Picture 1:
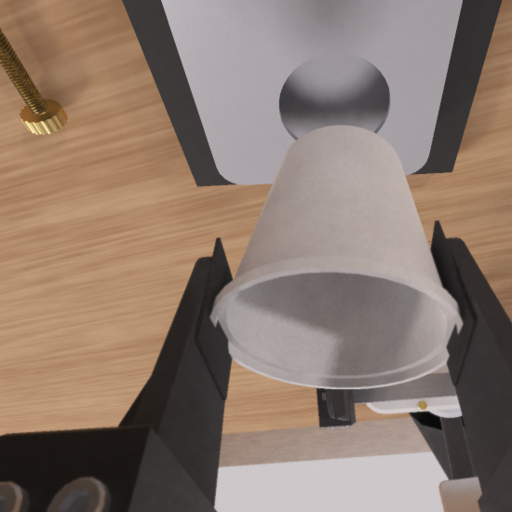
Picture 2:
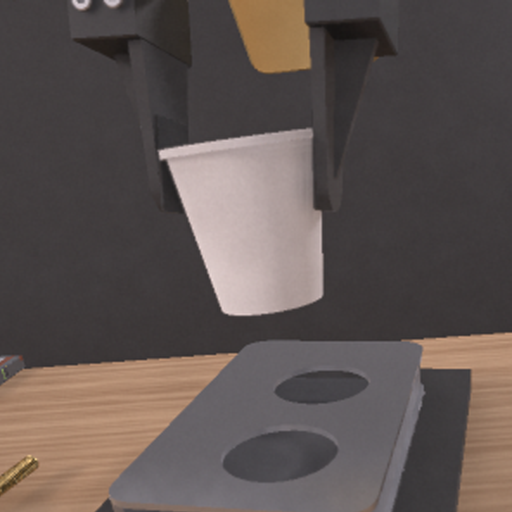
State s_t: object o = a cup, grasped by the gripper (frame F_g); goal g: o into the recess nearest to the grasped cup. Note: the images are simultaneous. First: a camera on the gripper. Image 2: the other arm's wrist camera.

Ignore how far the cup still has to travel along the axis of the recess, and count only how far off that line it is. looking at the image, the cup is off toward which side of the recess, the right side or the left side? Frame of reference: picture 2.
the right side
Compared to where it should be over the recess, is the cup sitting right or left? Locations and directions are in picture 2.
right
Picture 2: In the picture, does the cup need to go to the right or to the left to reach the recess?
It needs to go to the left.
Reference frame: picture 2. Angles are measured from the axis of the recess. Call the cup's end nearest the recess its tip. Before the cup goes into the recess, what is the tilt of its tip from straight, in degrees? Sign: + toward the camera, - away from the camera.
+4°
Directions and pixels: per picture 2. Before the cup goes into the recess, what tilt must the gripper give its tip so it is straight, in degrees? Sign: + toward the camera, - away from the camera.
-4°
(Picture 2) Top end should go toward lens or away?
toward
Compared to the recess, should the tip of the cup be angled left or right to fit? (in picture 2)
Left.
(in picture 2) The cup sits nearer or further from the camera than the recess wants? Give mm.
Further, 10.1 mm.
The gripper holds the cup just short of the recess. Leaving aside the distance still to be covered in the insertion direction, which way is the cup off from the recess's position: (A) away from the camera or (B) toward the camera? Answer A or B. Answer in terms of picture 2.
A
